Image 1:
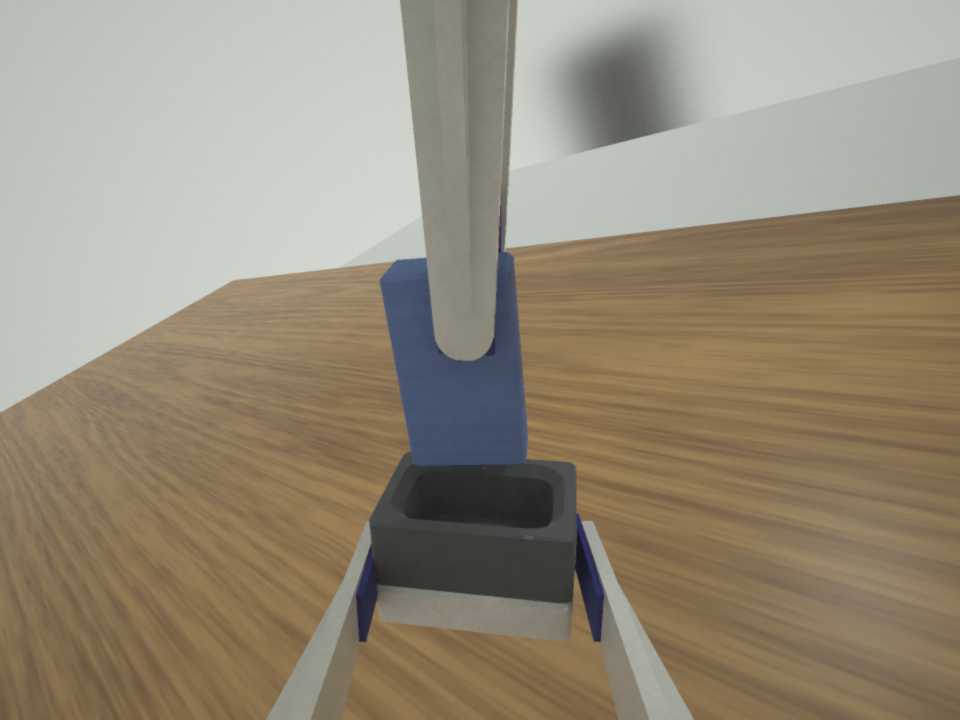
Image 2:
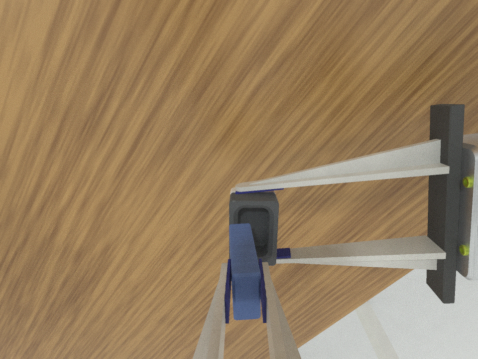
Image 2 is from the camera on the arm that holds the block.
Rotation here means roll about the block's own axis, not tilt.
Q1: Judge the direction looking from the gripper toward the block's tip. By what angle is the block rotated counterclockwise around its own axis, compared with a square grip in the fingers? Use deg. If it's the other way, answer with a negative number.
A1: 0

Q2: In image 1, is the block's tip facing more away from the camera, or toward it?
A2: Away
